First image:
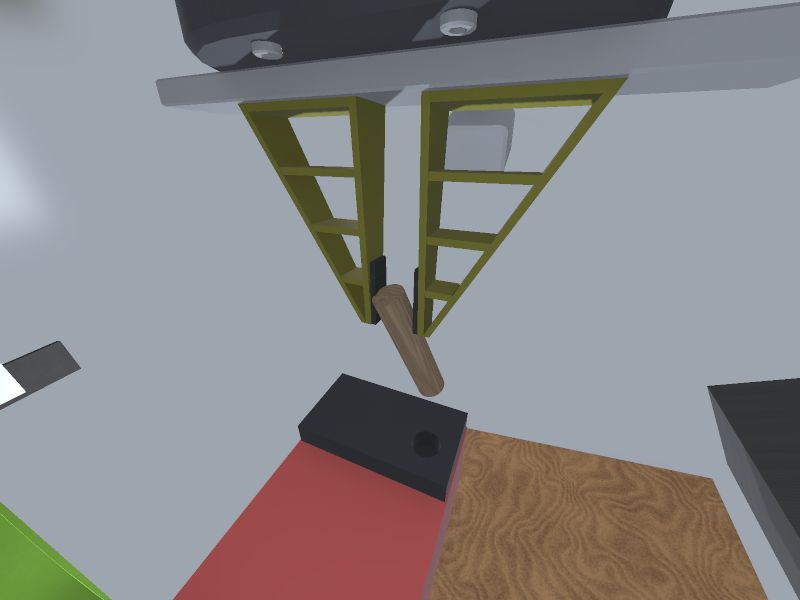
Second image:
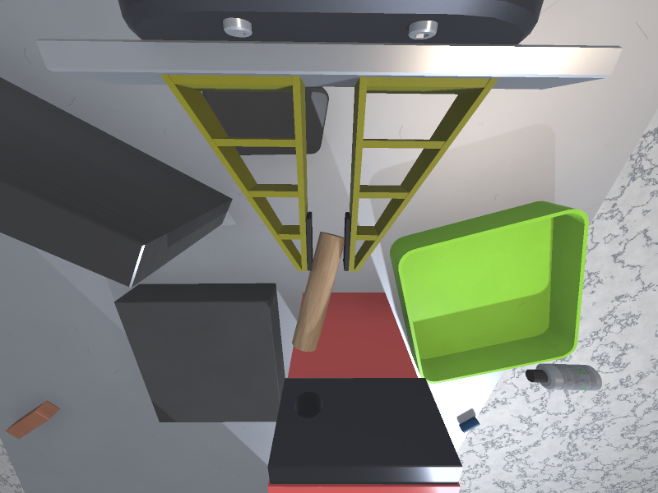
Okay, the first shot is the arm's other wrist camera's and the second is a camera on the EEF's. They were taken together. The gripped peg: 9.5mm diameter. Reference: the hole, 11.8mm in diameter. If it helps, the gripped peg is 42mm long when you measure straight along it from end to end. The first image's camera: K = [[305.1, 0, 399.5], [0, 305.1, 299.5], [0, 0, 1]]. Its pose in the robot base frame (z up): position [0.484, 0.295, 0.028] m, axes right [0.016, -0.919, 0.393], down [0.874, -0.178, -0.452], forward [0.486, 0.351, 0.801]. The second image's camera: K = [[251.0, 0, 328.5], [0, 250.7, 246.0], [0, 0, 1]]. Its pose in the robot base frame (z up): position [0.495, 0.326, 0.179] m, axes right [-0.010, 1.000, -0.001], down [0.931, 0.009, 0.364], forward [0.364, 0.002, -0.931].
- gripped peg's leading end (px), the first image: (431, 385)
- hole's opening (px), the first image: (426, 443)
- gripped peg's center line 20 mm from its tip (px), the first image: (413, 348)
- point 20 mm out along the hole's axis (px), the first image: (428, 409)
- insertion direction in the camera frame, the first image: [0.01, 0.87, 0.49]
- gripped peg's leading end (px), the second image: (304, 344)
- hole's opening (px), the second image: (308, 404)
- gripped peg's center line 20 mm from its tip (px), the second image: (317, 294)
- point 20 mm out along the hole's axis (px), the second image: (307, 368)
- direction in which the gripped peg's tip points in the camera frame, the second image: [-0.25, 0.96, 0.10]
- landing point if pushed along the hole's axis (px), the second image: (307, 404)
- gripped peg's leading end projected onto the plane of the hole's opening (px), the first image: (427, 443)
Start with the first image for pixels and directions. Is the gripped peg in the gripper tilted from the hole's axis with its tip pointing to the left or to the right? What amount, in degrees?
right, 18.2 degrees
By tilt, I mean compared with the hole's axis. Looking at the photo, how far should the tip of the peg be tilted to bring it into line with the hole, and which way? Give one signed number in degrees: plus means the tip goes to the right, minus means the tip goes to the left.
-18.2°
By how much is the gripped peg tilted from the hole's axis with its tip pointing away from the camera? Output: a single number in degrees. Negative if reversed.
10.9
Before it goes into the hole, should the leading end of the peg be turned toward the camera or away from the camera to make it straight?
toward
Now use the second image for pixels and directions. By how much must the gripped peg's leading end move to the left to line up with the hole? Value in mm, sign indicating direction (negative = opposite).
-1
